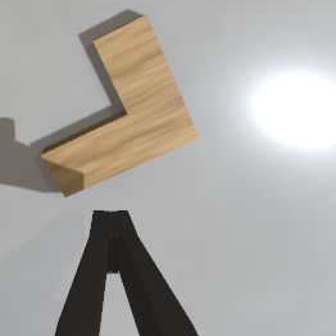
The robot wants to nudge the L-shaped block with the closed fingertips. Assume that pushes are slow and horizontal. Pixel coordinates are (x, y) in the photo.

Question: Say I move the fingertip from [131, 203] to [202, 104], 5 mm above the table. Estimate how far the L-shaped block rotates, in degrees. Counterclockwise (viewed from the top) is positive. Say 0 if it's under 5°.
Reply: 21
